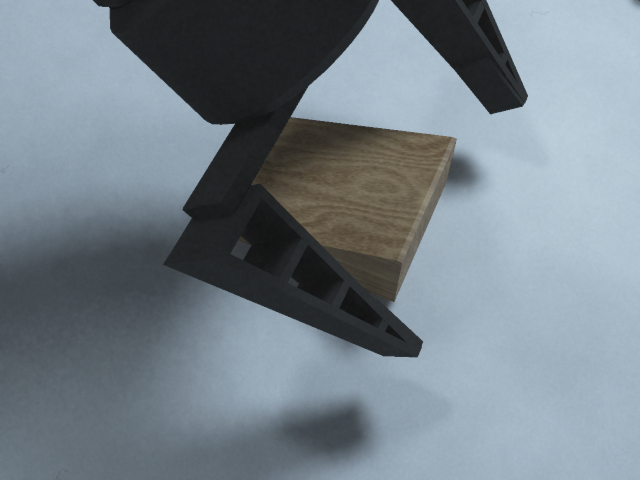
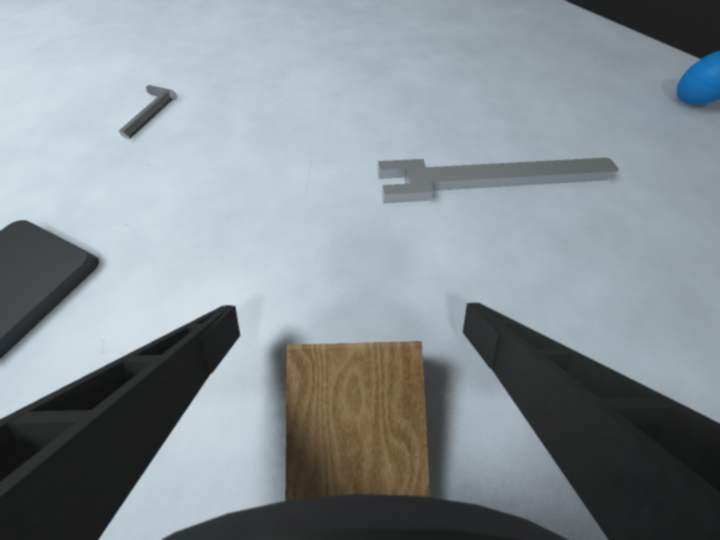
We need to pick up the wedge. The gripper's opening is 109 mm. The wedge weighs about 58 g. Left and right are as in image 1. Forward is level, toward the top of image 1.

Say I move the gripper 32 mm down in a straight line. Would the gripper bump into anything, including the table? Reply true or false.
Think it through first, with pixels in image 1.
Path of the gripper's tip: (460, 217) to (448, 256)
Height above the table: 27 mm to -5 mm
After 22 mm, a finger hits the table at (383, 367).
Answer: true
